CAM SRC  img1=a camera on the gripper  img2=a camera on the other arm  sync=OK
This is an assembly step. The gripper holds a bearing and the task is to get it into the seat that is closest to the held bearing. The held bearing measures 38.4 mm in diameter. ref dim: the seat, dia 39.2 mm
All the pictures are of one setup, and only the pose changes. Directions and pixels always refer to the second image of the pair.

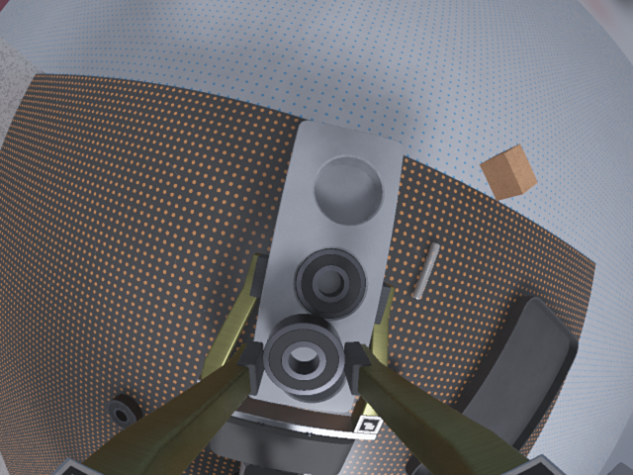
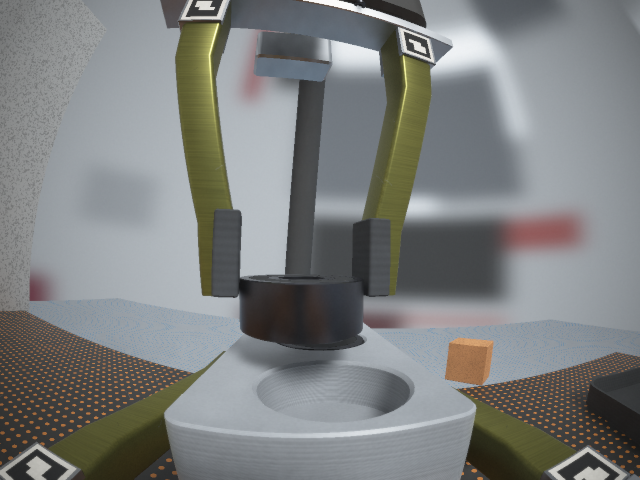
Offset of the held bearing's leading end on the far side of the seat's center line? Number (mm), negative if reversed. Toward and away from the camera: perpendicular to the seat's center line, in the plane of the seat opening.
18.2

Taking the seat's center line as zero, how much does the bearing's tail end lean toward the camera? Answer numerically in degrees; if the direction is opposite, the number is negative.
3

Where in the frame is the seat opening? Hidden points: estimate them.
[333, 383]

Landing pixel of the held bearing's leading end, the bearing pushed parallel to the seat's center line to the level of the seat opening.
[301, 362]

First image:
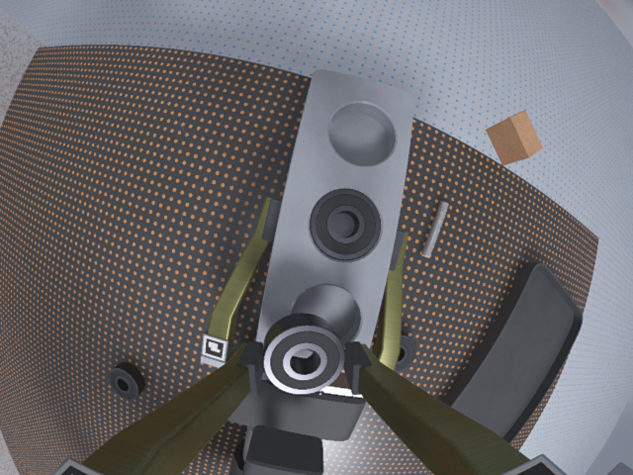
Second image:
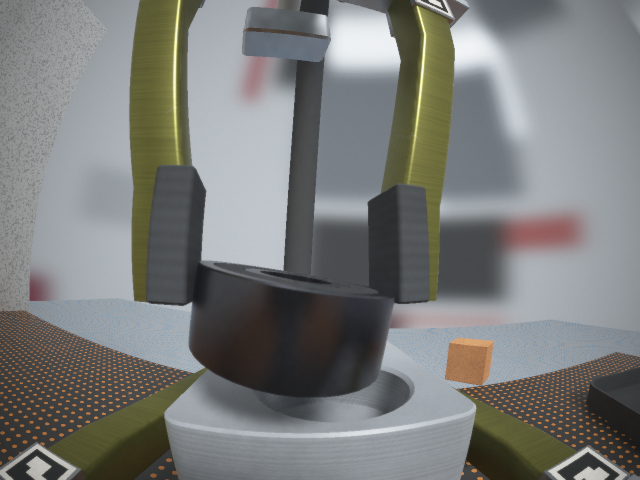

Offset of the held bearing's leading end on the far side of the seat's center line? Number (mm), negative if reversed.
-13.5

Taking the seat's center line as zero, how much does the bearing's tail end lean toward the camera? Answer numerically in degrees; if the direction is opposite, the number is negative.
3

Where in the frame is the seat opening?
[333, 383]

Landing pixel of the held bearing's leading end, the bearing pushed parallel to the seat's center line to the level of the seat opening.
[286, 406]

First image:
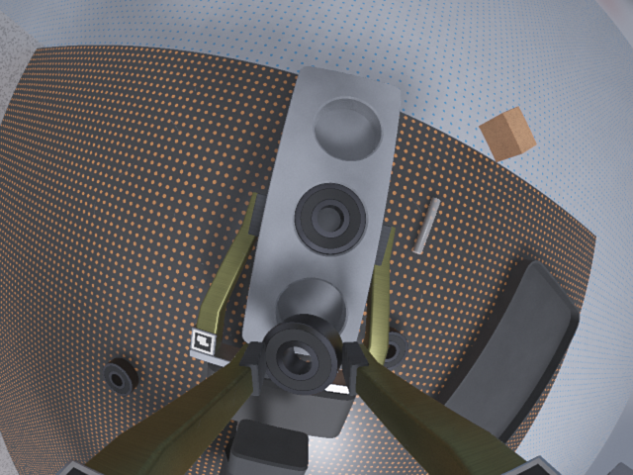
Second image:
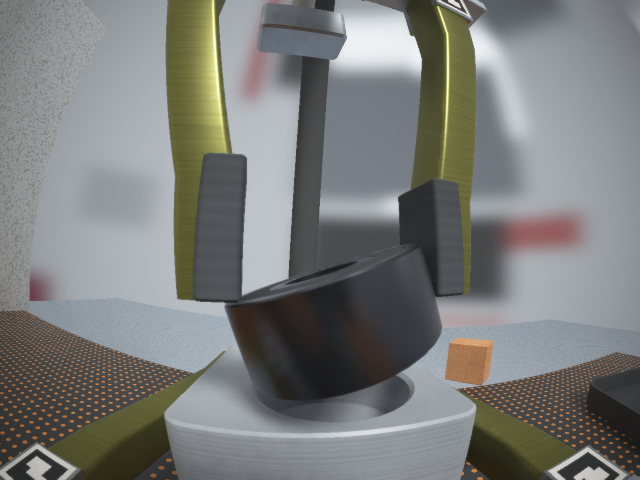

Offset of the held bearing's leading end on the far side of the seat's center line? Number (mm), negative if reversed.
-14.7

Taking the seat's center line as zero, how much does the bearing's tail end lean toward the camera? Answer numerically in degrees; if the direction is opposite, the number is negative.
6

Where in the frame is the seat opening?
[333, 383]

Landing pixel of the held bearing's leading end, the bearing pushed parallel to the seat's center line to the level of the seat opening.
[343, 408]
